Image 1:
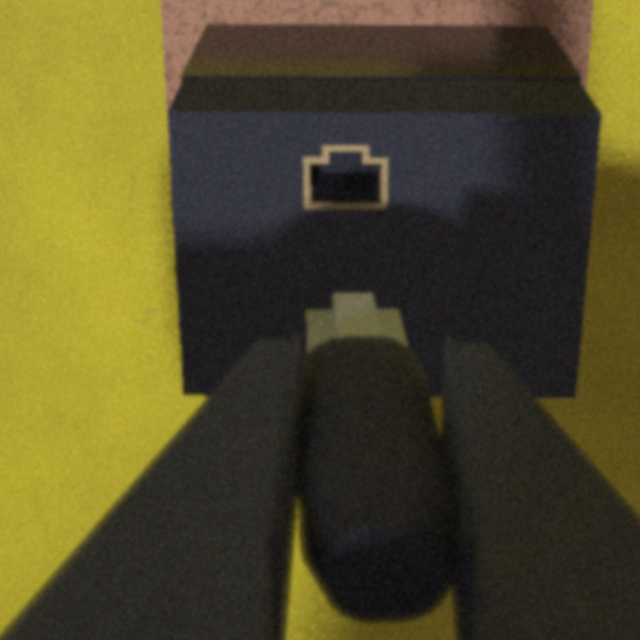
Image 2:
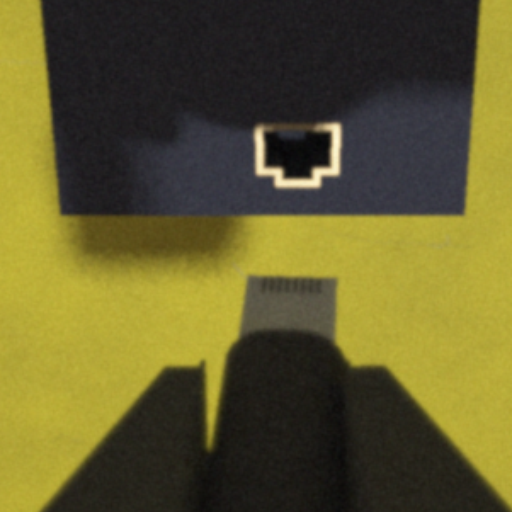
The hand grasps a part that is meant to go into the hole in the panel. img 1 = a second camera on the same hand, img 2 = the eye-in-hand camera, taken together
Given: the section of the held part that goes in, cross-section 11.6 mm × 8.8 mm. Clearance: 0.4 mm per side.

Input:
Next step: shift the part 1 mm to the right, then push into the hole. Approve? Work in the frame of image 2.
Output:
Not yet. Swing the part's back end 3 deg to the right and 6 deg nearer to the camera, pivoting on its leading end. Then make that move, and guide it straight in.
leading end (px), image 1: (352, 333)
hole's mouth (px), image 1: (345, 183)
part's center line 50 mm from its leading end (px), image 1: (384, 559)
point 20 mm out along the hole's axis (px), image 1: (345, 230)
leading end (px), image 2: (292, 296)
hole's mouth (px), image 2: (297, 149)
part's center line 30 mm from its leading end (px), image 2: (278, 456)
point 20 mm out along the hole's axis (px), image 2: (298, 194)
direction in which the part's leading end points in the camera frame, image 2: [0.08, -0.51, 0.86]
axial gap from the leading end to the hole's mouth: 53 mm
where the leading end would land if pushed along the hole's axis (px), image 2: (291, 150)
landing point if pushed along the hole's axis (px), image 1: (351, 182)

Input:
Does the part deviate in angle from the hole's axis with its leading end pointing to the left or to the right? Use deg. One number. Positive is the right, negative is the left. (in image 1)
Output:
-3

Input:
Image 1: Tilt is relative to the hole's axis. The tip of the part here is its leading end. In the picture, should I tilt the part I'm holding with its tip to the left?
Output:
No
